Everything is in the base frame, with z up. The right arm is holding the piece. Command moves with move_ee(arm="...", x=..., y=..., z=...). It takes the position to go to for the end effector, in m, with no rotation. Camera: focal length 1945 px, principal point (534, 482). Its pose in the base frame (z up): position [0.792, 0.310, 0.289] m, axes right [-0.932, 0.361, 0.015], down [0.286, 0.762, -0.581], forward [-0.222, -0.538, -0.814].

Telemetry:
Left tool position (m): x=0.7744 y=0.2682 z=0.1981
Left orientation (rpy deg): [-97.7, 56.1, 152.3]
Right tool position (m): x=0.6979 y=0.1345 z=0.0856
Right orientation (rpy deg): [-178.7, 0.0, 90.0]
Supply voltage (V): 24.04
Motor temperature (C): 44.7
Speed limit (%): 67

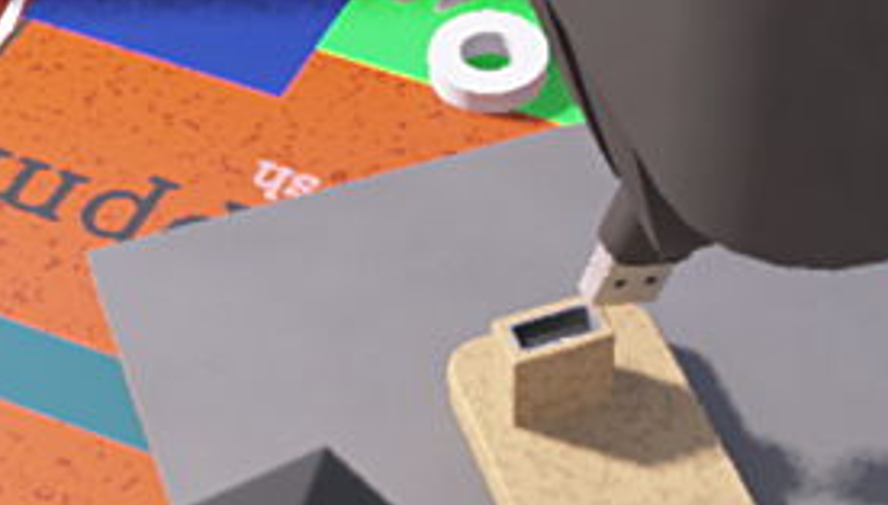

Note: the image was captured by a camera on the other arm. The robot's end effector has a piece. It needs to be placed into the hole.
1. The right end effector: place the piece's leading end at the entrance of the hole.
move_ee(arm="right", x=0.7081, y=0.1344, z=0.0819)
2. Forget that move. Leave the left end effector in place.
move_ee(arm="left", x=0.7744, y=0.2682, z=0.1981)
